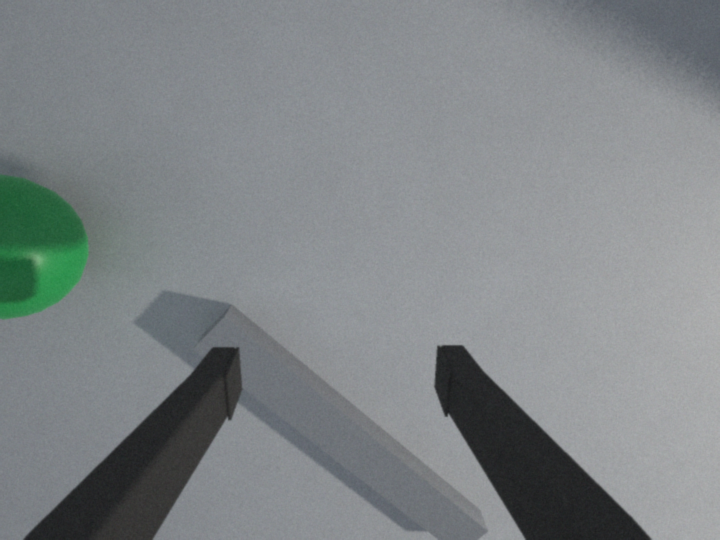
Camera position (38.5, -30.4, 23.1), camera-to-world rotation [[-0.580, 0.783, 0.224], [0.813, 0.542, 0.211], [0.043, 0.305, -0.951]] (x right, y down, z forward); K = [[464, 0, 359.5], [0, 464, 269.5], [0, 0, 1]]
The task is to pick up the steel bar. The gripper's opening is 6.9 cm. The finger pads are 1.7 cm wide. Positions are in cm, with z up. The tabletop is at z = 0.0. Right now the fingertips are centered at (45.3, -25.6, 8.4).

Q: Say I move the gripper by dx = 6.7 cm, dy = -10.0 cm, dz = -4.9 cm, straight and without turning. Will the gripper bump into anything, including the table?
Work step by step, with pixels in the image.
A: Path of the gripper's tip: (339, 367) to (66, 311)
Height above the table: 8.4 cm to 3.5 cm
After 9.4 cm, a finger hits the ball at (18, 307).
Answer: Yes.
